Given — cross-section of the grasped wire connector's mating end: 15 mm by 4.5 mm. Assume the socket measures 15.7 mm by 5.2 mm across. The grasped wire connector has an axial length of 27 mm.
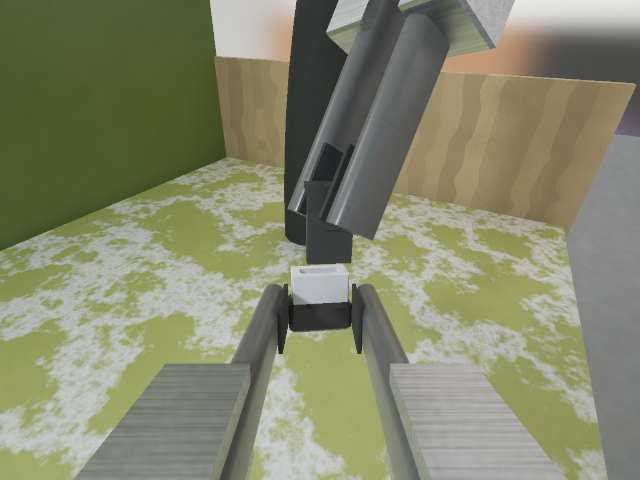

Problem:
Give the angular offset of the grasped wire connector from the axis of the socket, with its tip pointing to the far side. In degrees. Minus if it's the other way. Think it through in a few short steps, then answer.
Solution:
Tip at [328, 261]
20 mm back along its center line: [330, 203]
If it were straight, that would be at [329, 202]
The difference has a component of 0.7 px to the near side
At about 0.52 px/mm, that's 0.7 / 0.52 = 1.3 mm
Its back end leans asin(1.3 / 20) = 4° that way, so its tip points to the far side
Answer: 4
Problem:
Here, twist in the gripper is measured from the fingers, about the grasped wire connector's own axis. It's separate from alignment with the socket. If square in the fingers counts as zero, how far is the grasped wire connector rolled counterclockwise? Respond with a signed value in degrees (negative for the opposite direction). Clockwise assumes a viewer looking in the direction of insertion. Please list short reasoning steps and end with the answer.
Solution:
Across its tip, its midline runs from [306, 262] to [350, 261]
Square in the fingers, that would run from [310, 266] to [345, 257]
So it's rolled about 29° clockwise
Answer: -29
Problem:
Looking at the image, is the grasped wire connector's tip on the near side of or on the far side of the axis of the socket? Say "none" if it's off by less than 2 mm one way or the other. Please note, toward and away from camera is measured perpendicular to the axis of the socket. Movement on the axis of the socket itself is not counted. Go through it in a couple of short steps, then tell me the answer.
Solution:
Tip at [328, 261], socket at [319, 270]
Gap along the axis ≈ 11.0 mm
Pushed straight in, it lands at [327, 291]
Its miss has a component of 21.2 px to the near side
Scale that way ≈ 1.01 px/mm
Offset = 21.2 / 1.01 = 21.0 mm
Answer: Near side
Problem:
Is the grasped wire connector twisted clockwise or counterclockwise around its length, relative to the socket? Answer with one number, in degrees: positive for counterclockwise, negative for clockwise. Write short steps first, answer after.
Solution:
Across its tip, its midline runs from [306, 262] to [350, 261]
Matched to the socket, that would run from [306, 262] to [350, 260]
So it's rolled about 1° clockwise
Answer: -1
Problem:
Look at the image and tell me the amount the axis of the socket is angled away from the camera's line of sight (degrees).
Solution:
69°
